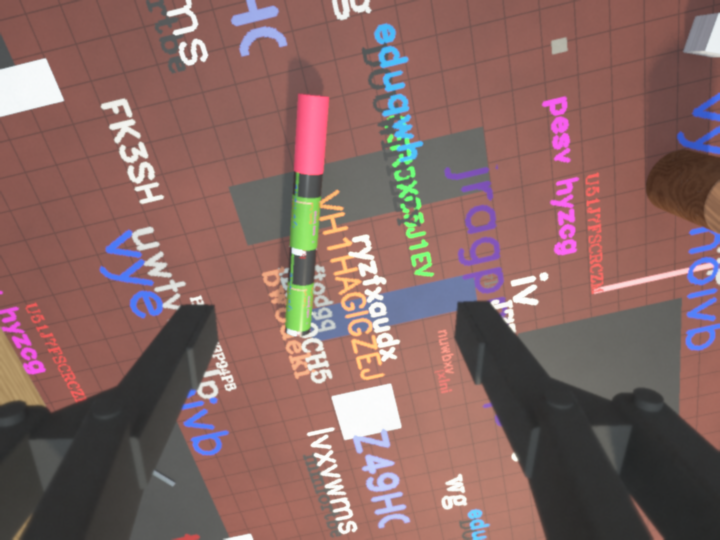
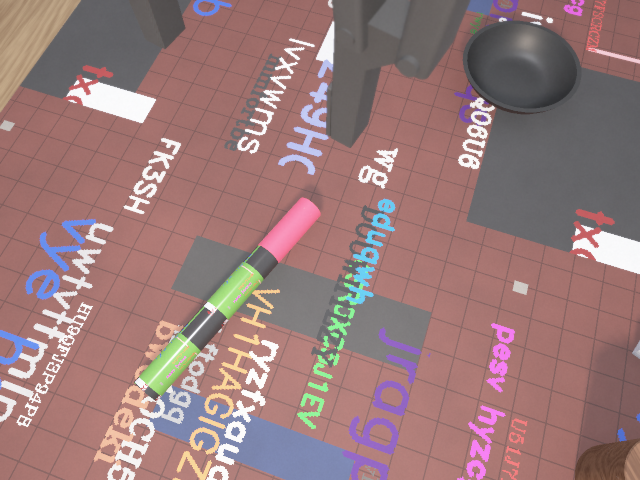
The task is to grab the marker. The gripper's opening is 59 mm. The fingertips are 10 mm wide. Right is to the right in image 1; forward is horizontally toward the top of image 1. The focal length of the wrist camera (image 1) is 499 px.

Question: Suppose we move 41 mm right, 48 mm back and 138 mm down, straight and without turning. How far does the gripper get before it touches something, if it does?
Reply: All the way
